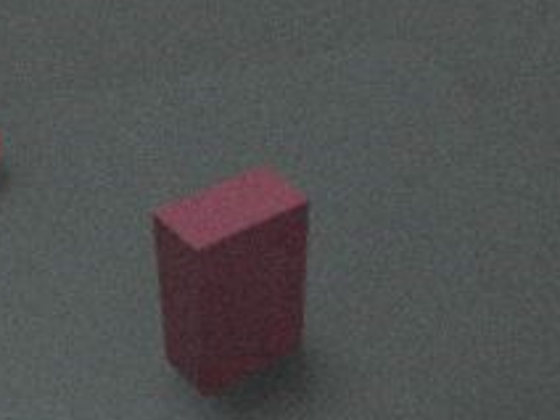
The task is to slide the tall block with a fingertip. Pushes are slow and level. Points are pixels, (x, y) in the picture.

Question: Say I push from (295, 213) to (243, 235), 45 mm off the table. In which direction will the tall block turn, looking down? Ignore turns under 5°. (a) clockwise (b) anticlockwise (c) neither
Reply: b
